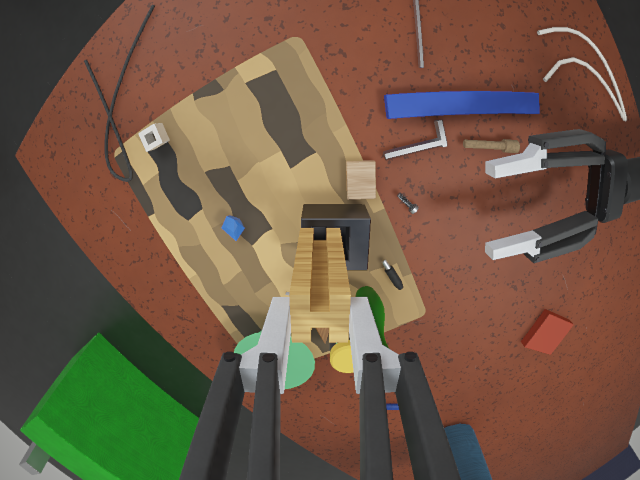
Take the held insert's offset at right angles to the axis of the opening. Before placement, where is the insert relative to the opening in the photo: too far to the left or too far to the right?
It's too far to the left.
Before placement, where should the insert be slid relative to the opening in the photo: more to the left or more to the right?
It should be slid more to the right.
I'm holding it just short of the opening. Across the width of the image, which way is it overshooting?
To the left.
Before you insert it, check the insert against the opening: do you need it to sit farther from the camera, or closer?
Farther
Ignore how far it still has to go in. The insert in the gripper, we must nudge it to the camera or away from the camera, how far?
Away from the camera, 10 mm.
